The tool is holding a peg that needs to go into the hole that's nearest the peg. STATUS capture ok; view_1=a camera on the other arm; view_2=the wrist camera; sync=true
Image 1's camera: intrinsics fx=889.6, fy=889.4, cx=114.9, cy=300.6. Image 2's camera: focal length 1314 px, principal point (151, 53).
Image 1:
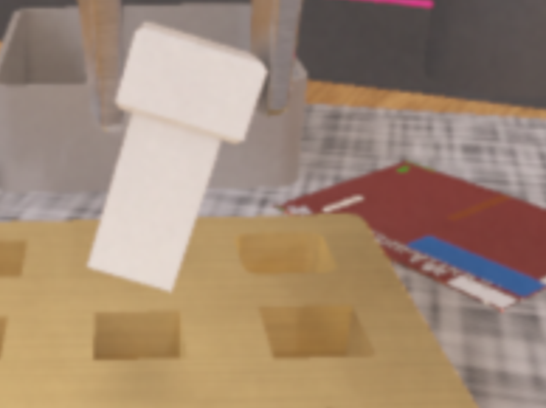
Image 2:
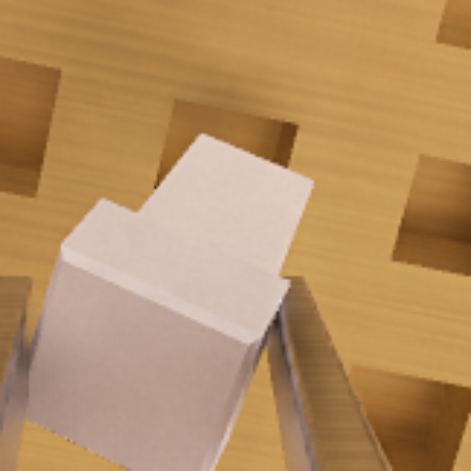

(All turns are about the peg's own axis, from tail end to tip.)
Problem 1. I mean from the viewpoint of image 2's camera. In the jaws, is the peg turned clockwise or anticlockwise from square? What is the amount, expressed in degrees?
17° clockwise
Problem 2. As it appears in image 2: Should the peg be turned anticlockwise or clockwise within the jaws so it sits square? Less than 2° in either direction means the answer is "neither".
Anticlockwise
